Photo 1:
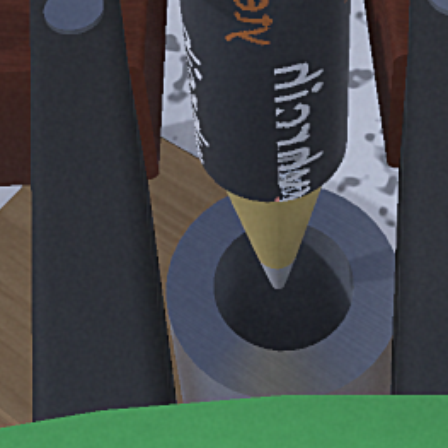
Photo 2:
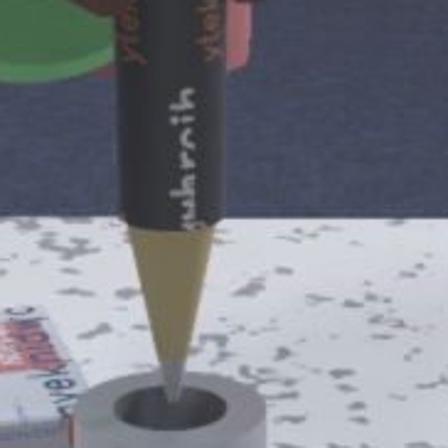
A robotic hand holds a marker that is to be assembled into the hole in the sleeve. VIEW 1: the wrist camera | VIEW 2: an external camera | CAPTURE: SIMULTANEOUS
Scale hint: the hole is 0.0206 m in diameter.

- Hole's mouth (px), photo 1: [283, 283]
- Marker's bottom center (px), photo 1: [278, 283]
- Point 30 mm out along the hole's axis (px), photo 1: [278, 159]
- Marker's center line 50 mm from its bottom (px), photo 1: [267, 55]
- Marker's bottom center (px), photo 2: [172, 400]
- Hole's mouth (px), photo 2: [170, 407]
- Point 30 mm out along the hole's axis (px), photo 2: [168, 247]
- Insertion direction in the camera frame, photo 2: [0.01, 0.89, 0.46]
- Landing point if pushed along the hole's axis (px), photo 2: [172, 405]
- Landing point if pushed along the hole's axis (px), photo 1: [278, 287]

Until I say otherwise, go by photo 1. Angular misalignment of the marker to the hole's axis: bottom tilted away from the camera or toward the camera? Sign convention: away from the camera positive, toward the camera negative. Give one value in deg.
0

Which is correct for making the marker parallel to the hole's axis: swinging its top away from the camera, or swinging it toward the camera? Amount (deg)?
0°

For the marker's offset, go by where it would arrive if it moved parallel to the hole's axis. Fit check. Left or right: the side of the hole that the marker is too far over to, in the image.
Left

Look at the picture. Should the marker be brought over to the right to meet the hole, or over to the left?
right

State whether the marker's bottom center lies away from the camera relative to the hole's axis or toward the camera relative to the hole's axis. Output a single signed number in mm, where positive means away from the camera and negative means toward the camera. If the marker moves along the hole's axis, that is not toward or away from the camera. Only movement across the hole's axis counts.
-0.6
